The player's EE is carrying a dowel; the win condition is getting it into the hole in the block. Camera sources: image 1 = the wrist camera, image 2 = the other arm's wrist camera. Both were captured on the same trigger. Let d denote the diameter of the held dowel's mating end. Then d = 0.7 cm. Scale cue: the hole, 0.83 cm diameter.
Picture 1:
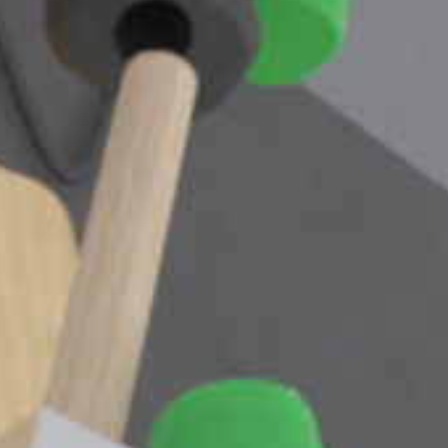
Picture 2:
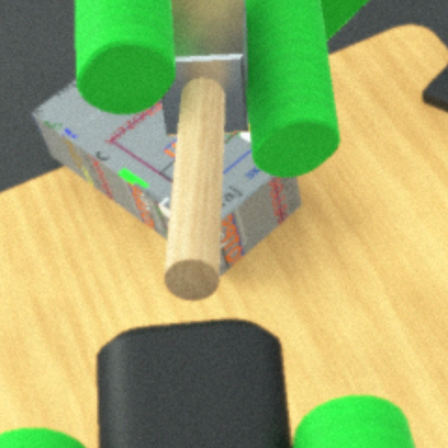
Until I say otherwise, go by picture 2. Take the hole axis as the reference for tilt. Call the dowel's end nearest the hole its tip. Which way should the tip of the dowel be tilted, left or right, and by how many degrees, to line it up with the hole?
Right, 5 degrees
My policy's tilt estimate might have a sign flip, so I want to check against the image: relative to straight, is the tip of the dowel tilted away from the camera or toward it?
The tip is tilted toward the camera.
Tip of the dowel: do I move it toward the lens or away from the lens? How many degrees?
Away from the lens, 20°
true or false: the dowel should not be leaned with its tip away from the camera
false
